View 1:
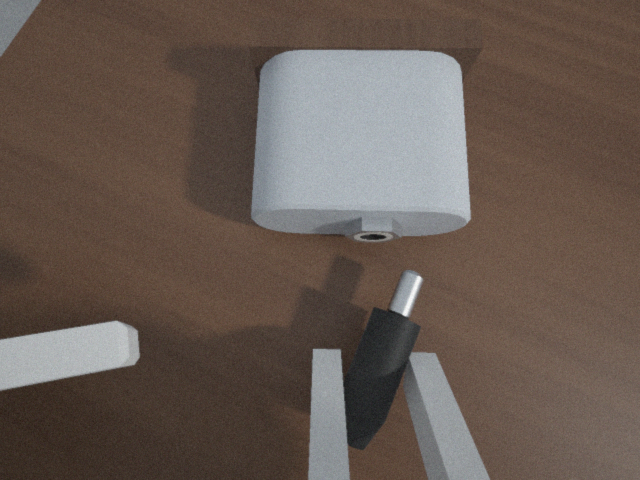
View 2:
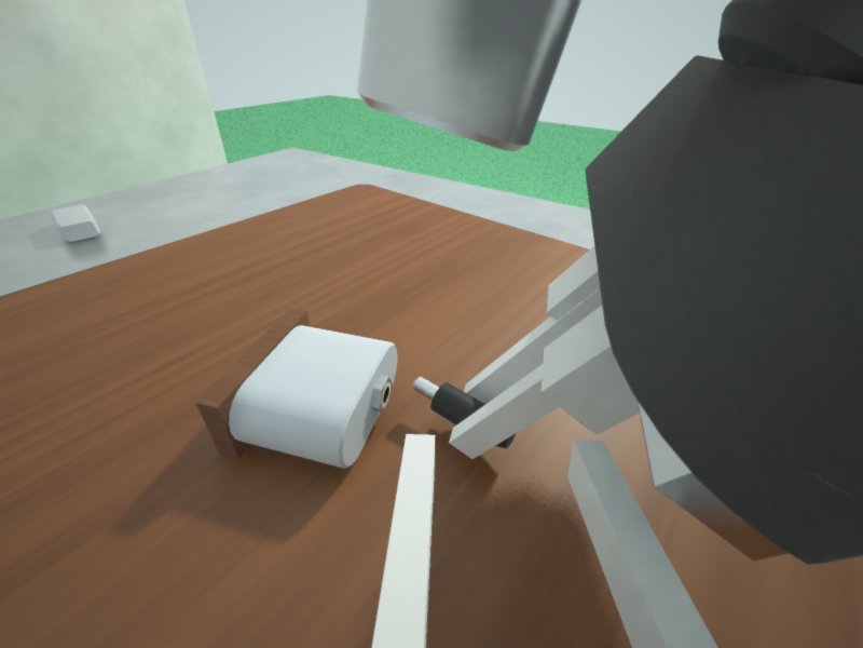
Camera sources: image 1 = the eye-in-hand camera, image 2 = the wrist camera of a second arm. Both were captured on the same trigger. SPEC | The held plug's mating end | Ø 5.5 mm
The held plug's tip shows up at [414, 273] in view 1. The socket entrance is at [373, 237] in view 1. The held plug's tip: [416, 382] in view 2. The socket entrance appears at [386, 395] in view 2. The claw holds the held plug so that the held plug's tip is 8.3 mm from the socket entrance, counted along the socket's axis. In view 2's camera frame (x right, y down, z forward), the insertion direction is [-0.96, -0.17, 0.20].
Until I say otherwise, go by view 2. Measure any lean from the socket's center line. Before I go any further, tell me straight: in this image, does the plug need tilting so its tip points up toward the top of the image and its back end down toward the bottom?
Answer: No
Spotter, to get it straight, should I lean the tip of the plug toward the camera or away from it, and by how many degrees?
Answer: Toward the camera, 14°
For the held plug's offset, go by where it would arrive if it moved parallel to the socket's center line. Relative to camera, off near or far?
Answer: Far
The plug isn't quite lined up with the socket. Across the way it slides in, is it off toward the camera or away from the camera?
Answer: away
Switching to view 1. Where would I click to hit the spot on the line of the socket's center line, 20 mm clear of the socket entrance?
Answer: [373, 322]
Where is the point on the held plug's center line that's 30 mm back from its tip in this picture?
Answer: [365, 397]
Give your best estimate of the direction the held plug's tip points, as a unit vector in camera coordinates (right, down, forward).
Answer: [0.40, -0.90, 0.15]
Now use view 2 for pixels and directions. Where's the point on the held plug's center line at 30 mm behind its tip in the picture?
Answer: [485, 423]
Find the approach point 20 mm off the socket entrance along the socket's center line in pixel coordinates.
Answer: [440, 406]
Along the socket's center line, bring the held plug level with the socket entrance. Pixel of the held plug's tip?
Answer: [395, 377]
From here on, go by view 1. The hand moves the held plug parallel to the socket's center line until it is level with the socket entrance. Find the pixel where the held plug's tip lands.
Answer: [413, 238]
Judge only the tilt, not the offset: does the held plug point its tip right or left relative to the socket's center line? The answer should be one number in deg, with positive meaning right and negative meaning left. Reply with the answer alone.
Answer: 22
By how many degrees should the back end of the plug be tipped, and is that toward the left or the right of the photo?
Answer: 22°, toward the right.
